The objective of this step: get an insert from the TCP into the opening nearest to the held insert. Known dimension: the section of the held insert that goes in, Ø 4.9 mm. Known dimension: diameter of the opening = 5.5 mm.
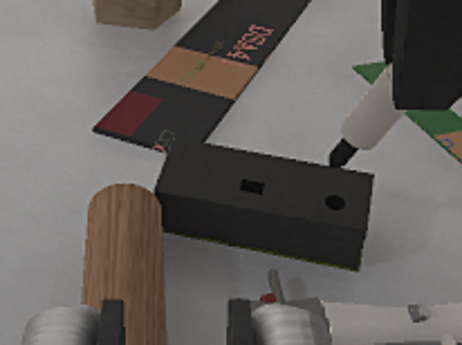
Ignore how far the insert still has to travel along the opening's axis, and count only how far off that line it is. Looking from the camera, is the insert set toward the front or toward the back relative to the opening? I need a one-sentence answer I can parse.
It is set toward the back.
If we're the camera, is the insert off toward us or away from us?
away from us
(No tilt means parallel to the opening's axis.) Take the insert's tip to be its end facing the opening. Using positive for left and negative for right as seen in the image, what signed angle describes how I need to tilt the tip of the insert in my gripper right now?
-20°
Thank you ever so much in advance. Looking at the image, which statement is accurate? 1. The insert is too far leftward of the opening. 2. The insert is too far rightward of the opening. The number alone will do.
1
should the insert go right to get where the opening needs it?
yes
